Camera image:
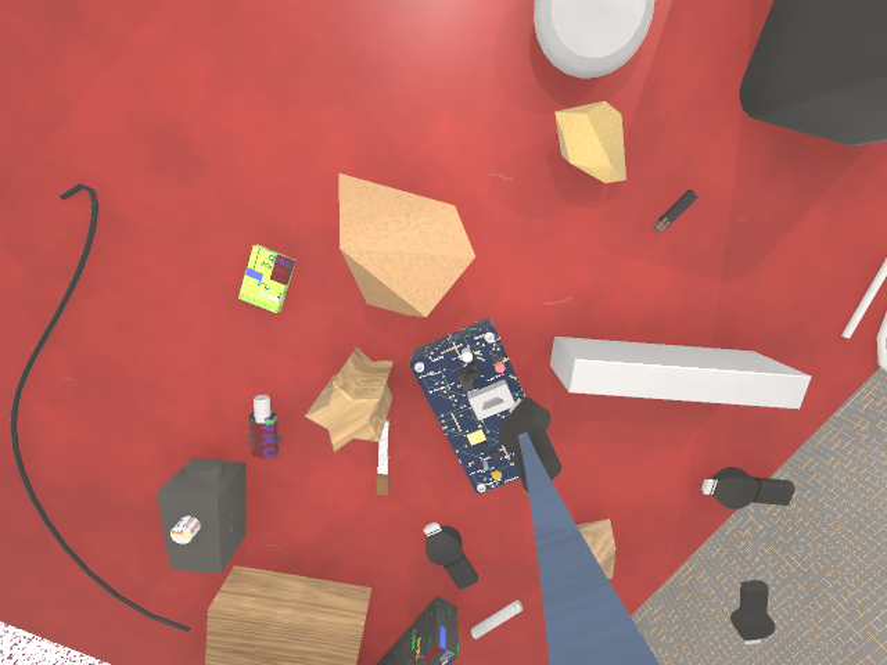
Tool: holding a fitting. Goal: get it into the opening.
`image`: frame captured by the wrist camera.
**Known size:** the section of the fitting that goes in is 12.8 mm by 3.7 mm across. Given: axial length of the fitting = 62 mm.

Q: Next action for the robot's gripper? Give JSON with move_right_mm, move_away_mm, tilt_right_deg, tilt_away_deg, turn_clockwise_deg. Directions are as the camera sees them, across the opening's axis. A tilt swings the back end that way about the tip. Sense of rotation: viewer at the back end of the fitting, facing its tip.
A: {"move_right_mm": -12.8, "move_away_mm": 3.5, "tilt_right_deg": 0, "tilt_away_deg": 0, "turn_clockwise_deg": 30}
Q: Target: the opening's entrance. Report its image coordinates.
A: (492, 402)
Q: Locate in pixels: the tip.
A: (516, 406)
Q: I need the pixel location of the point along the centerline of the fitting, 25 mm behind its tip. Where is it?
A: (524, 429)
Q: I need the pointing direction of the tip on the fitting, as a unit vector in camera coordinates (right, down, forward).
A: [0.00, -0.28, 0.96]
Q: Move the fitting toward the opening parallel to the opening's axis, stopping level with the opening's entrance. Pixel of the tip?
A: (510, 392)
